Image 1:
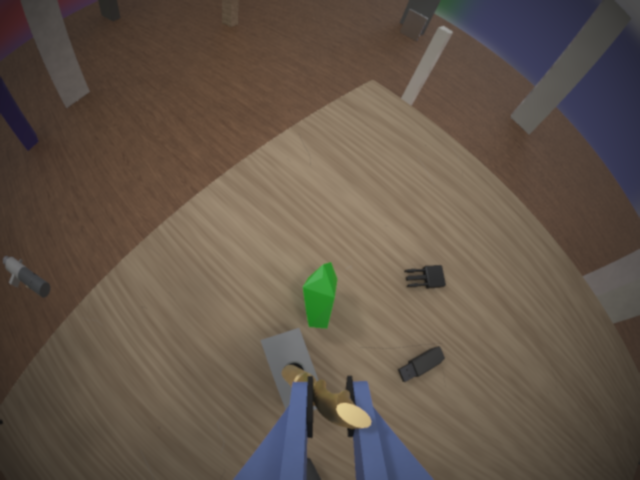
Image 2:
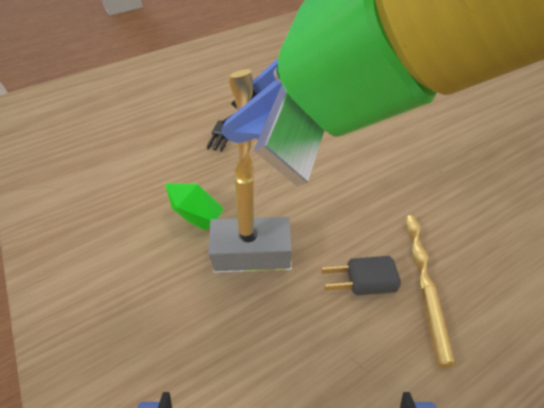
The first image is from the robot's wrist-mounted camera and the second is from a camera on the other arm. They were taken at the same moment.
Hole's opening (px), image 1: x=294, y=372
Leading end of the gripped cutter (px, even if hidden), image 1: x=290, y=373
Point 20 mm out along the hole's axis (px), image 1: x=294, y=375
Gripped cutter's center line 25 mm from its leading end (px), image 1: x=296, y=377
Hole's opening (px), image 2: x=248, y=233
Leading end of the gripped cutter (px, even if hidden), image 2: x=245, y=230
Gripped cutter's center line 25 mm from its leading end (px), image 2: x=245, y=204
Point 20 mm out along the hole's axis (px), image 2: x=246, y=218
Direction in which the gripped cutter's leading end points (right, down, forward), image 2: [-0.03, 0.67, 0.74]
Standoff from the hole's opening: 9.5 mm
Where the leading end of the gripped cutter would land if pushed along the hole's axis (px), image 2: x=247, y=237
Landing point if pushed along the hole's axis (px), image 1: x=290, y=371
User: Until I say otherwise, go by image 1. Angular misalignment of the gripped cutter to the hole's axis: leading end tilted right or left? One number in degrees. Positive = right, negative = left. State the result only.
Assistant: -8
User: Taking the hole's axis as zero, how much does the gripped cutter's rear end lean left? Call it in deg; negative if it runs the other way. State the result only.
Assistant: -8
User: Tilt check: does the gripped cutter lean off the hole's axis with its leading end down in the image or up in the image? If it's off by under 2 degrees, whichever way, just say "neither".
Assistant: neither
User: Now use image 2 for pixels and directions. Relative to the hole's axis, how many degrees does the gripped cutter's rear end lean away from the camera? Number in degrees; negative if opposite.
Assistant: 7
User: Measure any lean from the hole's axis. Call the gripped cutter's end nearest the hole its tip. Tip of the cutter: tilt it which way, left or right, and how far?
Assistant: 4° to the right
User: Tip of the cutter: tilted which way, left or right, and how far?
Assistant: 4° to the left
